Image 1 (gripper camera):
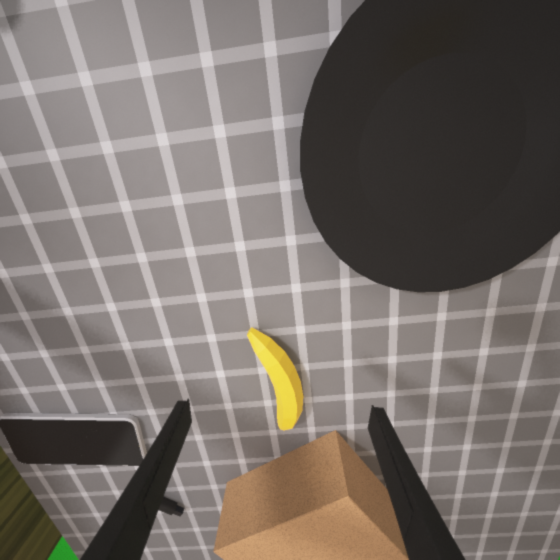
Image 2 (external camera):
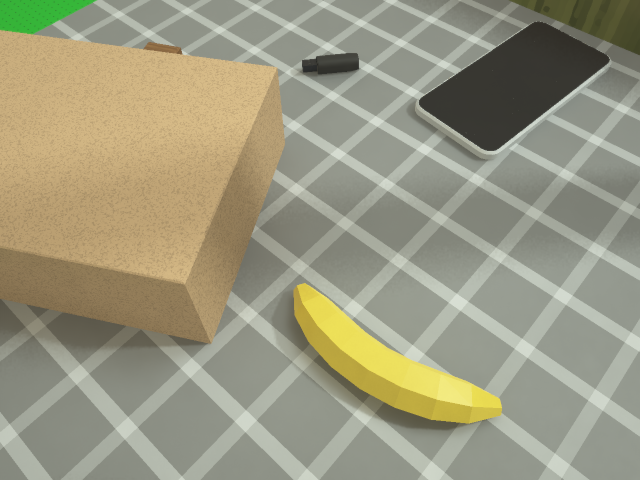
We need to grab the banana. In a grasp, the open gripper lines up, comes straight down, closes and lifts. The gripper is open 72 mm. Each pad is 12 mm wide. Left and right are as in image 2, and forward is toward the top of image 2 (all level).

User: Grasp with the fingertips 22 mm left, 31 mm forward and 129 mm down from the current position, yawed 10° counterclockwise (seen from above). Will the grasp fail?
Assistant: Yes
